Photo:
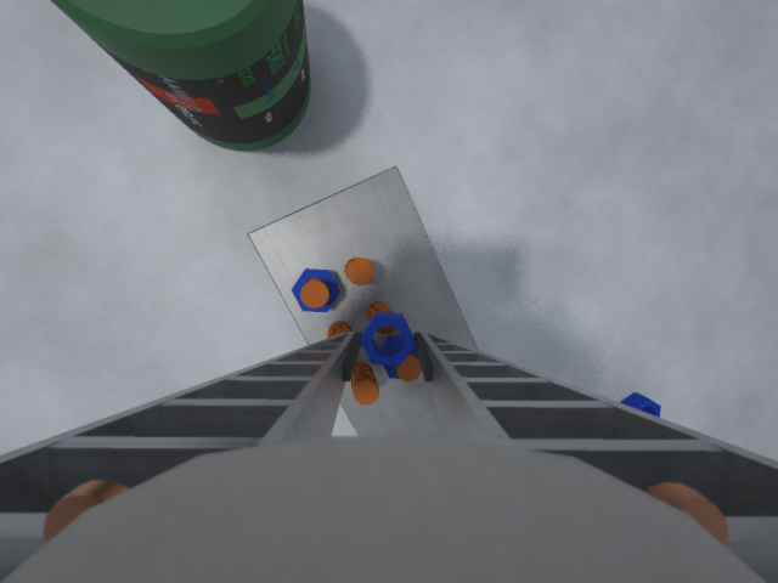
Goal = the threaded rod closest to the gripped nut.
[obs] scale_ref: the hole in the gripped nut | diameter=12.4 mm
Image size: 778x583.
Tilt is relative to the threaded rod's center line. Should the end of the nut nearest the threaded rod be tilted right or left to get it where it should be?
left
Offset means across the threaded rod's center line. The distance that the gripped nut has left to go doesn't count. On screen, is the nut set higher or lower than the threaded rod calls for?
lower
